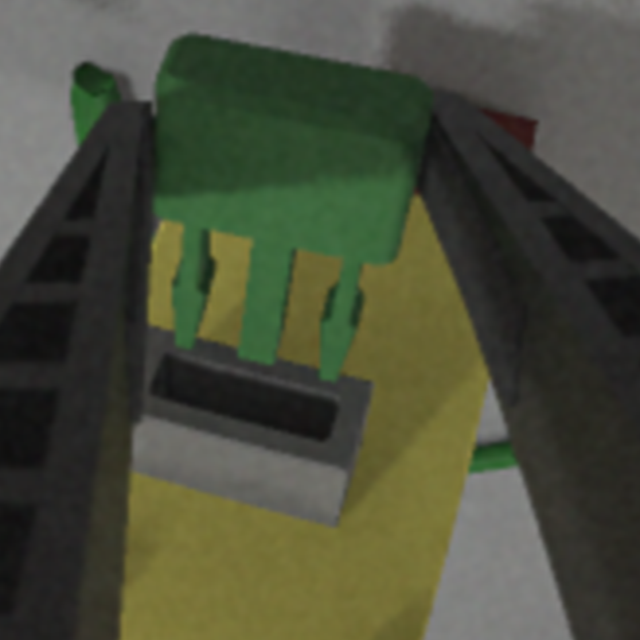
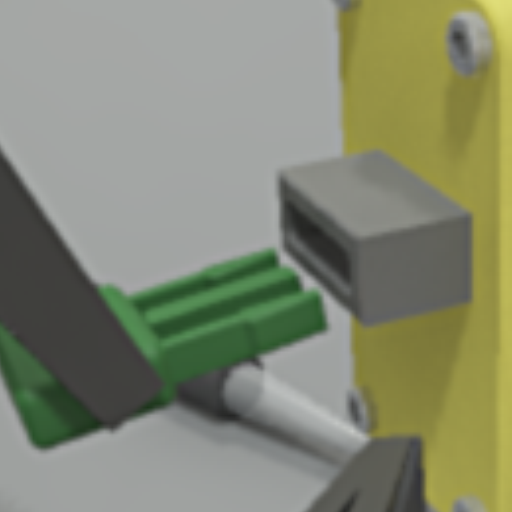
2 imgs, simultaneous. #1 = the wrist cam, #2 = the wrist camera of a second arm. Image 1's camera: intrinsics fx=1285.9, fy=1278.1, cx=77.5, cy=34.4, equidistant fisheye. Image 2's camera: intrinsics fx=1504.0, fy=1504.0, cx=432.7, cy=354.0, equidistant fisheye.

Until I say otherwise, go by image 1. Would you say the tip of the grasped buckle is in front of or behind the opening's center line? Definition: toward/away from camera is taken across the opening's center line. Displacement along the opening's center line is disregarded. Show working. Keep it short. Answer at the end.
Image 1: tip at [260, 344], opening at [244, 396]
Image 2: tip at [299, 287], opening at [316, 245]
Let g be the gap along the axis, d the offset away from image 1's camera, and s the offset to the right in image 1
s ≈ 1.4 mm
In image 1 it looks 5.2 mm out along the axis: 0.47 g + 0.88 d - 0.01 s = 5.2
In image 2 it looks 2.9 mm out along the axis: 0.94 g + 0.06 d + 0.34 s = 2.9
Solving: g = 2.3 mm, d = 4.7 mm
=> behind
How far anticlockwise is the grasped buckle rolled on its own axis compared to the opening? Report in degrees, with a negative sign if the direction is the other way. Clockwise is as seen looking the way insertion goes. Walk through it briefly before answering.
Across its tip, its midline runs from [181, 326] to [340, 362]
Matched to the opening, that would run from [182, 323] to [339, 365]
So it's rolled about 3° anticlockwise
=> 3
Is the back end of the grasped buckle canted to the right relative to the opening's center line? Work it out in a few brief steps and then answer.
Tip at [260, 344]
30 mm back along its center line: [290, 126]
If it were straight, that would be at [268, 156]
The difference has a component of 21.4 px to the right
At about 12.3 px/mm, that's 21.4 / 12.3 = 1.7 mm
Its back end leans asin(1.7 / 30) = 3° that way, so its tip points to the left
=> yes
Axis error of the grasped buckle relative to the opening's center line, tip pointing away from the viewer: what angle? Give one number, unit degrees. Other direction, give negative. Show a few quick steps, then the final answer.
If it were straight, the grasped buckle would be seen about 30° from end-on
It's seen about 37° from end-on
Its back end leans 37 - 30 = 7° away from the viewer, so its tip points toward the viewer
=> -7
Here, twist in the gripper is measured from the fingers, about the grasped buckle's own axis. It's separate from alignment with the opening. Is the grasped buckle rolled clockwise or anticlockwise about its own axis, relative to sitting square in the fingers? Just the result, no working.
clockwise
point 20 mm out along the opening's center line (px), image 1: [248, 287]
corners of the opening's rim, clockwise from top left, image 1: [164, 349], [343, 395], [328, 443], [146, 394]
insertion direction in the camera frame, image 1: [0.09, 0.70, 0.71]
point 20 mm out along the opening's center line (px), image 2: [150, 282]
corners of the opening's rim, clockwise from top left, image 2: [285, 196], [349, 252], [351, 298], [287, 239]
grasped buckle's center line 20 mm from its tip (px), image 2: [137, 343]
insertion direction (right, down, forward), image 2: [0.89, -0.23, 0.40]
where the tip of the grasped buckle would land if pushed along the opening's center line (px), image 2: [318, 283]
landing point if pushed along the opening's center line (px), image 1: [260, 356]
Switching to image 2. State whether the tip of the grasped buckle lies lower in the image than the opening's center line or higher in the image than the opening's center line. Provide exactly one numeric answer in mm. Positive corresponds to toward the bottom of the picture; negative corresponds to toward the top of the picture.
4.3
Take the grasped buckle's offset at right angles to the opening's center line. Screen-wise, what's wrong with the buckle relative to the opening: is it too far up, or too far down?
It's too far down on the screen.
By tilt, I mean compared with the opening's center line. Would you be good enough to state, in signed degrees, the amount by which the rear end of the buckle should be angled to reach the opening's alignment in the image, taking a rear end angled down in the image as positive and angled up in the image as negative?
-6°
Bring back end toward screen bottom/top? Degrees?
Toward screen top, 6°
